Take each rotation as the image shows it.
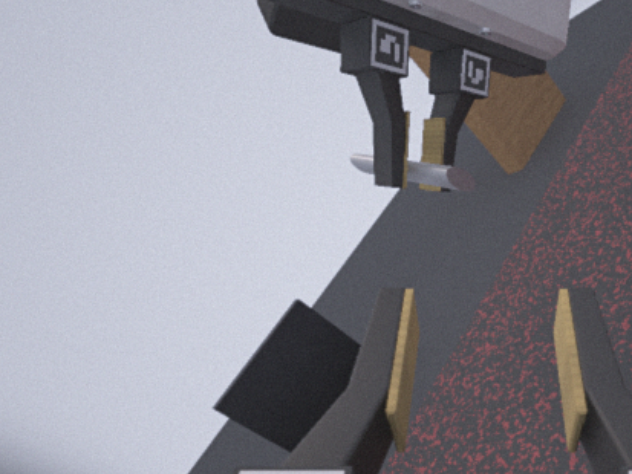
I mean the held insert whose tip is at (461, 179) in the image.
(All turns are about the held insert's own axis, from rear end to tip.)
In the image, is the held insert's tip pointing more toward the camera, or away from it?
Toward
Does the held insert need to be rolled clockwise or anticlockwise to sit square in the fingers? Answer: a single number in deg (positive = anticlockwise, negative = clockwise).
16.3
